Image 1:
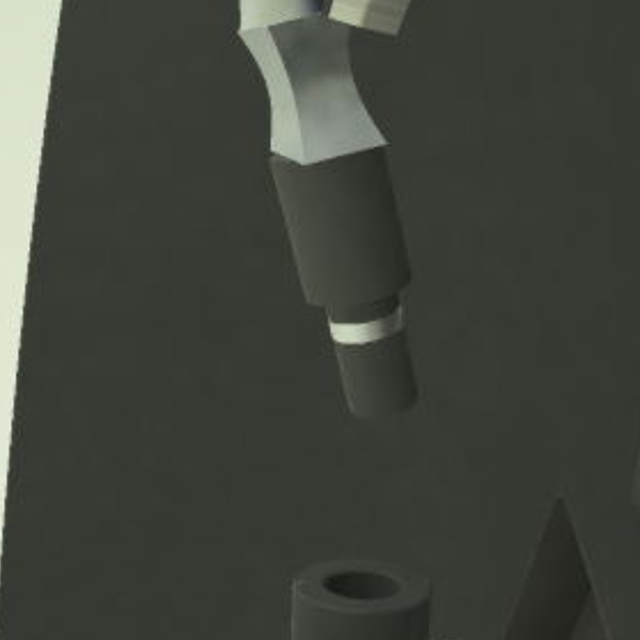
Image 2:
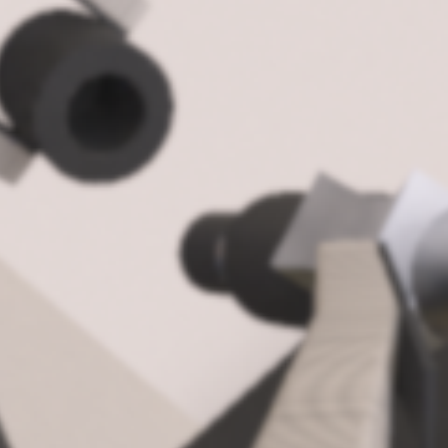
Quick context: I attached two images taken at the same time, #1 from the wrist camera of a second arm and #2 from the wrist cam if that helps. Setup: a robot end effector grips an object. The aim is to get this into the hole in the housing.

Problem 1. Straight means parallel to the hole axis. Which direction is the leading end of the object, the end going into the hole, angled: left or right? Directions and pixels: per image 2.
left

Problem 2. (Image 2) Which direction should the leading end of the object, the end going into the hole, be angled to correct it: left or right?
right

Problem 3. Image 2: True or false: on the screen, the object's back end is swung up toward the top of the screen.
True

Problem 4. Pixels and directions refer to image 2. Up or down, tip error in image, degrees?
Down 17°

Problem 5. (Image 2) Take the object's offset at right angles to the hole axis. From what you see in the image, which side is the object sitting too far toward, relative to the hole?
The right

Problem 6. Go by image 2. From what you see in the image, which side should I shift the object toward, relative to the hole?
The left

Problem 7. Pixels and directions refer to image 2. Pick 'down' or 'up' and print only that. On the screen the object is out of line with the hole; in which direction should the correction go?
up

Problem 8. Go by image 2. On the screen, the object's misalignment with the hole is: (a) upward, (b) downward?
(b) downward
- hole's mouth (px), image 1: (362, 583)
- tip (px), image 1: (384, 403)
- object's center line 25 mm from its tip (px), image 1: (352, 259)
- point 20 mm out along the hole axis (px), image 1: (368, 460)
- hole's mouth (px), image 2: (105, 115)
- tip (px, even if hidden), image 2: (215, 252)
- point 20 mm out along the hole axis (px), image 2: (152, 153)
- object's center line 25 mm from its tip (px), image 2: (299, 260)
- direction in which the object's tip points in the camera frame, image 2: [-0.42, 0.08, 0.91]
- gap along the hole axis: 25.8 mm
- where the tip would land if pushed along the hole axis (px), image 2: (150, 194)
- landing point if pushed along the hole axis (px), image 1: (377, 551)
